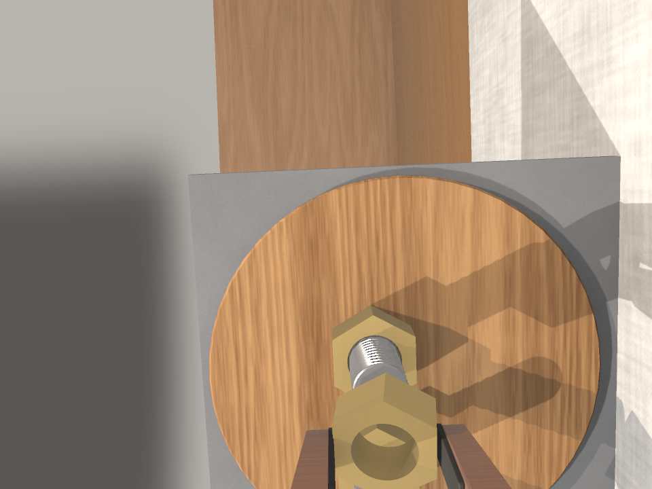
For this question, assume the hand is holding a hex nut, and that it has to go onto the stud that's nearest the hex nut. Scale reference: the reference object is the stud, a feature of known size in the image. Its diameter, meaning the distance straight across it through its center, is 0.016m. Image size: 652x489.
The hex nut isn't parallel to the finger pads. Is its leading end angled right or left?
right
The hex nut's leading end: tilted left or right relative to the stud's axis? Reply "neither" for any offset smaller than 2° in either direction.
right
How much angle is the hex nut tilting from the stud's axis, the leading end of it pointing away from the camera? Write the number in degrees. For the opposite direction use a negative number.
-11
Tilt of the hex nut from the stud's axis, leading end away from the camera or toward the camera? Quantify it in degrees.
toward, 11°
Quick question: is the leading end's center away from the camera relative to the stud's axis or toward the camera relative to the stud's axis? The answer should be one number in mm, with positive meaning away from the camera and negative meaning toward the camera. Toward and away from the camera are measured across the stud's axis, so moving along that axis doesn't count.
7
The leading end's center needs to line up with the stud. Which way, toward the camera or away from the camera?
toward
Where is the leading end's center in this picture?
[387, 420]
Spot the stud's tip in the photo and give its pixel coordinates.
[380, 391]
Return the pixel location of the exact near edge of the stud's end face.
[375, 366]
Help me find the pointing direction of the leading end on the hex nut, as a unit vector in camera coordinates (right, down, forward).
[0.13, -0.35, 0.93]
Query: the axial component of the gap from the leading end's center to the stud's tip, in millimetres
5 mm
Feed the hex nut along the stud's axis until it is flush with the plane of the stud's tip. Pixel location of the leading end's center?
[385, 413]
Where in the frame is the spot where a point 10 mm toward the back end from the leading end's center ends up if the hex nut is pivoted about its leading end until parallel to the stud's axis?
[390, 436]
